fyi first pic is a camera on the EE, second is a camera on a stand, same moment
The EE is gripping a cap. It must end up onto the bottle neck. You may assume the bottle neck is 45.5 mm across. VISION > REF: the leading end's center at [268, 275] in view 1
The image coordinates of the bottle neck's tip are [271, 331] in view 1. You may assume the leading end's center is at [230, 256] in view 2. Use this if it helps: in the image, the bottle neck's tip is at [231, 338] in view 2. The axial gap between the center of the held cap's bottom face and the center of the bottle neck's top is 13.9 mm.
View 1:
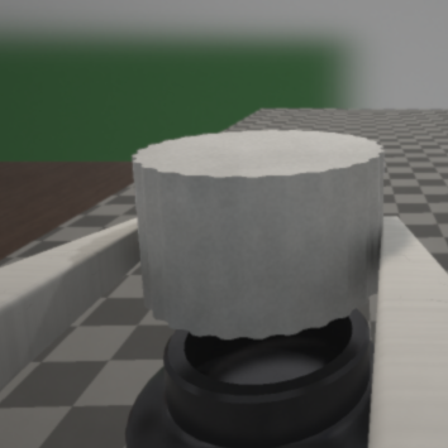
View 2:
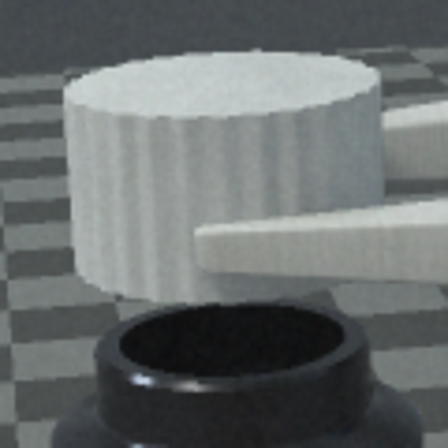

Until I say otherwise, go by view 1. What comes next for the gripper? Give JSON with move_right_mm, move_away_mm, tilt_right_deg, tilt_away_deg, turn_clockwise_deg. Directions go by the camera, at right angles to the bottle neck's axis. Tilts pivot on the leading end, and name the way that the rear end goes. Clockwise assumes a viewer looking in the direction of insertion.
{"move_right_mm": 0.1, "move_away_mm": 0.5, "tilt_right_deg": 0, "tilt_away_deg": 0, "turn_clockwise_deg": 0}
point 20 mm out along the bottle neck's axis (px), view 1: [268, 248]
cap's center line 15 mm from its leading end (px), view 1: [266, 210]
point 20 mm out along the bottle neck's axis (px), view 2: [226, 221]
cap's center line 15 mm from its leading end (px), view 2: [226, 167]
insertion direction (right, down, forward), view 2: [0.05, 0.97, 0.25]
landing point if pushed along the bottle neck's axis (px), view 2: [234, 338]
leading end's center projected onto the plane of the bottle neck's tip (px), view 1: [270, 332]
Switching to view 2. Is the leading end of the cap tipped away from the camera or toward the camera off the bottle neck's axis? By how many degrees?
0 degrees
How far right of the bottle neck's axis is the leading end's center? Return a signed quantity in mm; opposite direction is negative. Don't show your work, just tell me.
0.5
